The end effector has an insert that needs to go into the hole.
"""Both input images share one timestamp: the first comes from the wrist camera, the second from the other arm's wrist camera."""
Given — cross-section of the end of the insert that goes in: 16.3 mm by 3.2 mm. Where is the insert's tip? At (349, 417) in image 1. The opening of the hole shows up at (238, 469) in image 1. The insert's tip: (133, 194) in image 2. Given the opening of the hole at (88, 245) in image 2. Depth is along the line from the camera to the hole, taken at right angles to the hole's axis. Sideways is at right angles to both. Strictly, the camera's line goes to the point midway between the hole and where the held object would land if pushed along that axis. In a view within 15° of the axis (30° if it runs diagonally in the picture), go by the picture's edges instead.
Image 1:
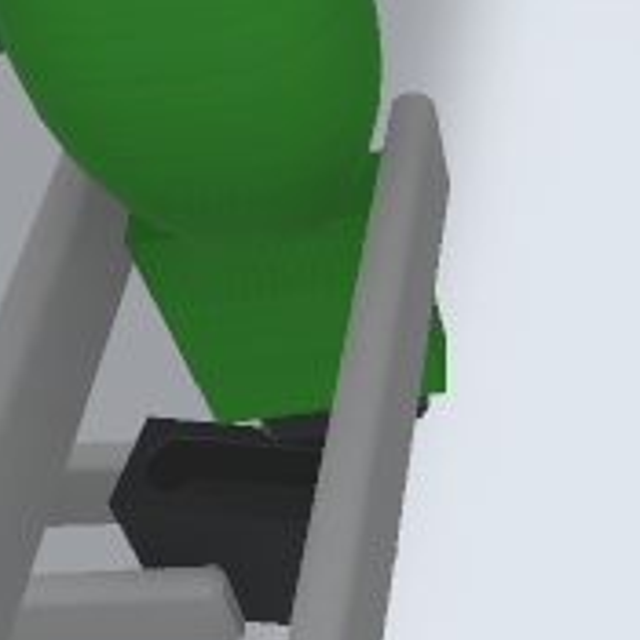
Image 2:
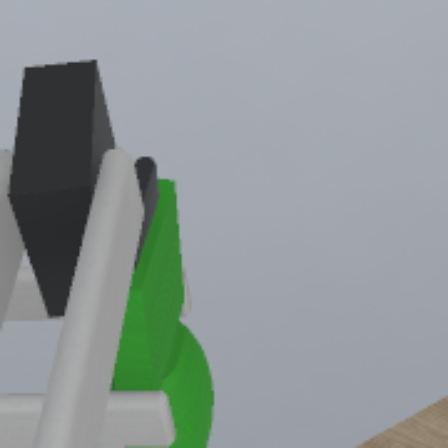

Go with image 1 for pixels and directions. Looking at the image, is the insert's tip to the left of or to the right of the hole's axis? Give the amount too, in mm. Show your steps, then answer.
Leading end at (349, 417), hole at (238, 469)
Gap along the axis ≈ 1.2 mm
Pushed straight in, it lands at (350, 423)
Its miss has a component of 121.3 px to the right
Scale that way ≈ 11.02 px/mm
Offset = 121.3 / 11.02 = 11.0 mm
=> 11.0 mm right
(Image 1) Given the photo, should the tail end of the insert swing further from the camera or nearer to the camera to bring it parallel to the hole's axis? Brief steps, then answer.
If it were straight, the insert would be seen about 33° from end-on
It's seen about 30° from end-on
Its tail end leans 33 - 30 = 3° nearer to the camera, so its leading end points further from the camera
=> Further
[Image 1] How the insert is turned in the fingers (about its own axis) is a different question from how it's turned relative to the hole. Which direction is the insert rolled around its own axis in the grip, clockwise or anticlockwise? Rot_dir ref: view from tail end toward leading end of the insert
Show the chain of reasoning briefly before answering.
Across its leading end, its midline runs from (271, 428) to (425, 406)
Square in the fingers, that would run from (272, 420) to (425, 413)
So it's rolled about 6° anticlockwise
=> Anticlockwise
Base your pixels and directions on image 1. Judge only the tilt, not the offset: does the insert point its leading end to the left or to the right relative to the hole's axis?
Right
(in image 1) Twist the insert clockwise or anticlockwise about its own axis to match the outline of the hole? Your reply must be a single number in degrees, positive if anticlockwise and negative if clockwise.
-15
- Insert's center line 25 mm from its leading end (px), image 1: (299, 286)
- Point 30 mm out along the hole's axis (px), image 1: (165, 292)
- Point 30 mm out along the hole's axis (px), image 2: (121, 365)
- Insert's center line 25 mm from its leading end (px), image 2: (146, 297)
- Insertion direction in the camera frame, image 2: [0.01, -0.77, -0.64]
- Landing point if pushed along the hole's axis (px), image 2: (132, 189)
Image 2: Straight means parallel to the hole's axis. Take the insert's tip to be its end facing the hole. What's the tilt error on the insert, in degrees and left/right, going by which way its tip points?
3° right
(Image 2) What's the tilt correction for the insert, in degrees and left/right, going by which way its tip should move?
3° left
